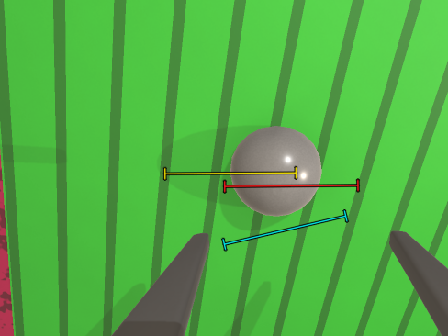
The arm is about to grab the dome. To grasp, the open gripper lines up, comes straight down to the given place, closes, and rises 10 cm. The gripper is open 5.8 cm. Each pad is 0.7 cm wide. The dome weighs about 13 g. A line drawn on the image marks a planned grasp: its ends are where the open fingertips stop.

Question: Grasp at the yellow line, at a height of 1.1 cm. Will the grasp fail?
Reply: Yes
